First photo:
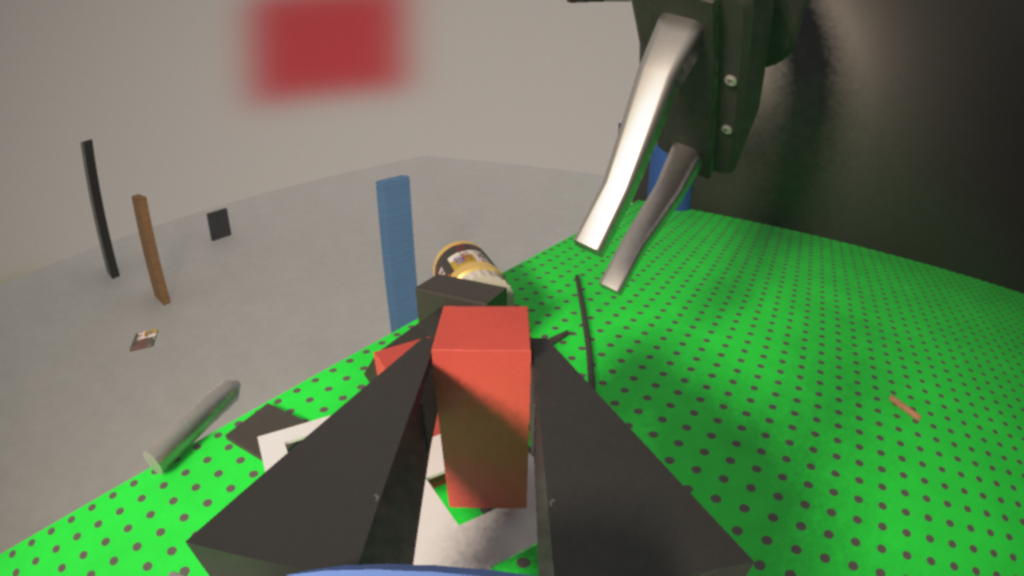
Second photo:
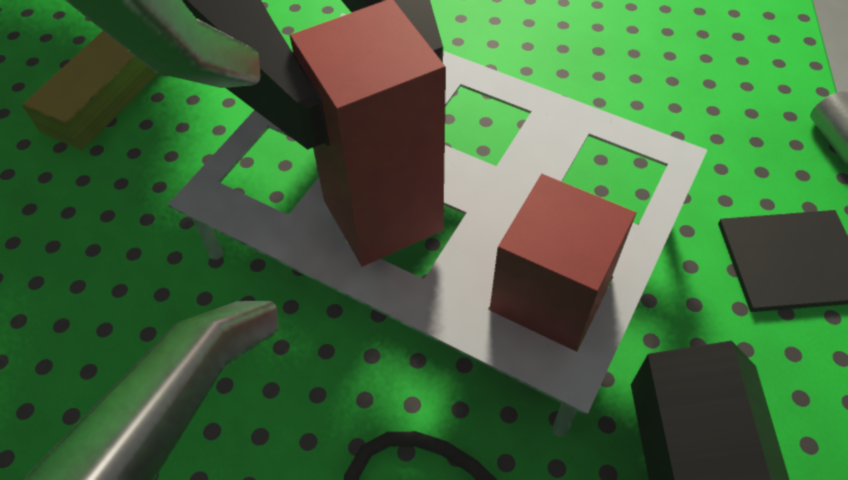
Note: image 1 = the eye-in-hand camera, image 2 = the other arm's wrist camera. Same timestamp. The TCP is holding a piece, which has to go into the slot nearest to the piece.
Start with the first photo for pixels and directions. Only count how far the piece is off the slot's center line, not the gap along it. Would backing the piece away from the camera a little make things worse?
No
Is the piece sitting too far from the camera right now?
No
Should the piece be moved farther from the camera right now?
Yes
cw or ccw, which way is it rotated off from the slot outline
cw
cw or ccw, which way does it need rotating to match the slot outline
ccw
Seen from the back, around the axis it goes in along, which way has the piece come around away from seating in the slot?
Clockwise
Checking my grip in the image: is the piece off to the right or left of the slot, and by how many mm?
Right, 6.3 mm
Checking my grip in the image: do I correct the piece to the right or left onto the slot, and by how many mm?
Left, 6.3 mm
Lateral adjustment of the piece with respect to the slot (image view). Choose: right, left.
Left
